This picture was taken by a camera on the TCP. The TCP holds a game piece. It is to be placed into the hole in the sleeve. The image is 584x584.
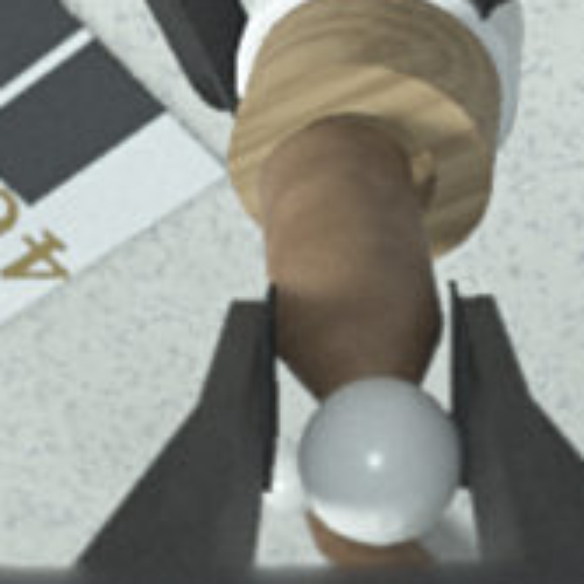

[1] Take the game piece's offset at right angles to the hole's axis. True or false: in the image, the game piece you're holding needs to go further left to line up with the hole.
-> False
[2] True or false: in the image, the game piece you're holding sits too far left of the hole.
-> True
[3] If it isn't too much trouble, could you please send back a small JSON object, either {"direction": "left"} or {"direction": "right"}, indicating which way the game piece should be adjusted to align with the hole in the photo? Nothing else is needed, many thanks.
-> {"direction": "right"}
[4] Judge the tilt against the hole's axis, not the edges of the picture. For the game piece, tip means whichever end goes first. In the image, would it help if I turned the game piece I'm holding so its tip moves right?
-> Yes
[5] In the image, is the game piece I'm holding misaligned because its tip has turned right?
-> No
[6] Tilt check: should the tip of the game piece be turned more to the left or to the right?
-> right
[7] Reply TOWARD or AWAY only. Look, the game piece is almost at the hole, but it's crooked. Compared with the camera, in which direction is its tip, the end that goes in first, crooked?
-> AWAY
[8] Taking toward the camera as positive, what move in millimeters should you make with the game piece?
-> -1.3 mm
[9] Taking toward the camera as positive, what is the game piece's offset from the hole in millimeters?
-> 1.3 mm
